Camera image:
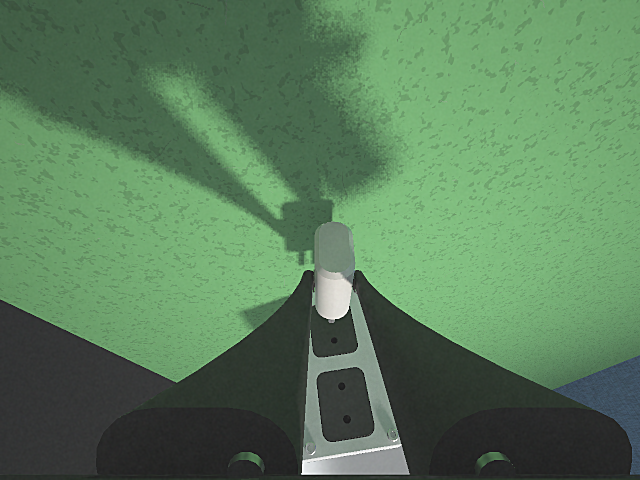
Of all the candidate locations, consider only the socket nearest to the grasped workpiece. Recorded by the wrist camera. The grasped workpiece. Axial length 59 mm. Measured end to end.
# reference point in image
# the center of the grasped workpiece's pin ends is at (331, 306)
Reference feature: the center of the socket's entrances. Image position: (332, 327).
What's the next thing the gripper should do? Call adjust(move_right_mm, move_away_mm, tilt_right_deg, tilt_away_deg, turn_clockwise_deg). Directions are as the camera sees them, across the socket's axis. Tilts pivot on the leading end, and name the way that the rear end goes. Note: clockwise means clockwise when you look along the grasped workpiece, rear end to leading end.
adjust(-0.7, 2.2, -4, -4, -7)

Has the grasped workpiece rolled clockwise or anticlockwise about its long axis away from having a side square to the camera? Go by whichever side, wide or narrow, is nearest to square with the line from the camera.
Anticlockwise
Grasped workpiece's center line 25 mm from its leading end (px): (332, 284)
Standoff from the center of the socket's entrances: 42 mm
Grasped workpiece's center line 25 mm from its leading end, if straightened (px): (329, 286)
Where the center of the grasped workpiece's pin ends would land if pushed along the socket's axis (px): (333, 330)
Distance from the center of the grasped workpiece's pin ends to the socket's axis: 2 mm
